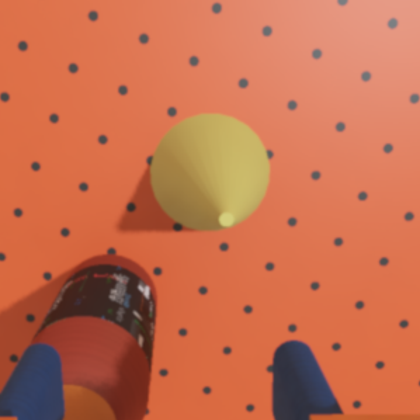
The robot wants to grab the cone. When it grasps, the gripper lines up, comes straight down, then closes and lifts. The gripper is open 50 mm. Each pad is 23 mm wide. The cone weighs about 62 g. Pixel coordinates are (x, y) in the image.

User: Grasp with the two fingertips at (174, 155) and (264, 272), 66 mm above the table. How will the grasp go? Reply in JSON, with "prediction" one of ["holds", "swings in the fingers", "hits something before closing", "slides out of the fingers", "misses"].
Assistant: {"prediction": "holds"}
